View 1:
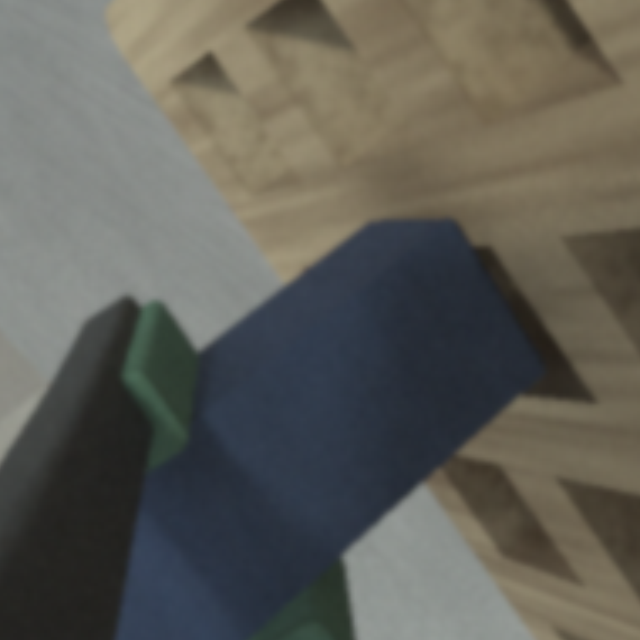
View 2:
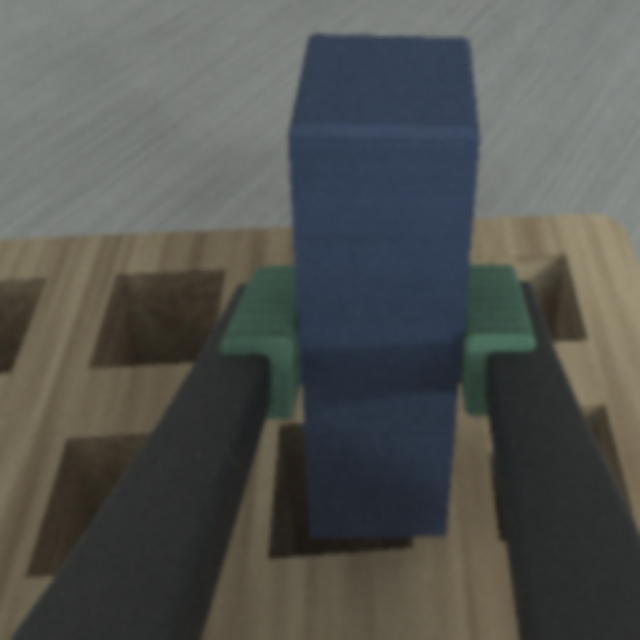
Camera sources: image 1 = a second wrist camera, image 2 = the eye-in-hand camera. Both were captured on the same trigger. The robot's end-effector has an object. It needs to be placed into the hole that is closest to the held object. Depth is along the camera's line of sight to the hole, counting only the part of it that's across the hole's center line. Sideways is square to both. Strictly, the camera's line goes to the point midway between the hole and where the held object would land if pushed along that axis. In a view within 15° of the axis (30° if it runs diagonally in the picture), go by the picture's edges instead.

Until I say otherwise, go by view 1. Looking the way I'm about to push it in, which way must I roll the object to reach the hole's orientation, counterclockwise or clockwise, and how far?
Counterclockwise, 3.2°.

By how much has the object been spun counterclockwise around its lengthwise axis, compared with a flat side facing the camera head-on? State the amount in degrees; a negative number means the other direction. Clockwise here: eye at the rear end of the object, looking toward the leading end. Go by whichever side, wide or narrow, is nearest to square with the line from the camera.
-19.9

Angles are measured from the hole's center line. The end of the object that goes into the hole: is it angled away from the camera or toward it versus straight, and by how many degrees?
Toward the camera, 1.7°

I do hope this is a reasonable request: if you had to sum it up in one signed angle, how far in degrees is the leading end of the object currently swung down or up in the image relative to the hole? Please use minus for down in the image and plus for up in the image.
-2.2°
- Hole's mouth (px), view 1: [493, 325]
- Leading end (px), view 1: [458, 286]
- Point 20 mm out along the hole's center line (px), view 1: [331, 476]
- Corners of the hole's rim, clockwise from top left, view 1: [400, 255], [490, 244], [600, 404], [496, 393]
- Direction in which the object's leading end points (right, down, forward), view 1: [0.76, -0.53, 0.37]
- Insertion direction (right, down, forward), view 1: [0.73, -0.55, 0.40]
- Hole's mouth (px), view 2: [342, 482]
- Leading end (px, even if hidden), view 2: [381, 476]
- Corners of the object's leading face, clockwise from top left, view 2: [328, 424], [437, 424], [439, 534], [317, 535]
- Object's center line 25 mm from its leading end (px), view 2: [383, 337]
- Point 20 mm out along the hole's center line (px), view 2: [334, 381]
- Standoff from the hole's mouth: 0.6 mm
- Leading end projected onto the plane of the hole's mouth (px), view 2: [381, 479]
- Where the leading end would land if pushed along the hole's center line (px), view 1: [463, 282]

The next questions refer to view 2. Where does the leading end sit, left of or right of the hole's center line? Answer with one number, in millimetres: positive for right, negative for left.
4.7

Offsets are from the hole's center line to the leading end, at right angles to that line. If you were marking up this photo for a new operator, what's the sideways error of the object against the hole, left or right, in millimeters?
Right, 4.7 mm
